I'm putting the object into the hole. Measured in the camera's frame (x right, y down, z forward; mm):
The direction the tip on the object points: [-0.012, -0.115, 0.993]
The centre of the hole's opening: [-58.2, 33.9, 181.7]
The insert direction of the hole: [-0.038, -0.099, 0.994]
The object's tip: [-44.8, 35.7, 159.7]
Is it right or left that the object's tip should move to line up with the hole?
Left
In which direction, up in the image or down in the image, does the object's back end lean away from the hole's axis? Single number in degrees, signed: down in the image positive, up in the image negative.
+1
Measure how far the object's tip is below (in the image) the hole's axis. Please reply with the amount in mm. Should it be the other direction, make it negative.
-0.4
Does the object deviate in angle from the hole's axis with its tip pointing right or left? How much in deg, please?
Right, 1°
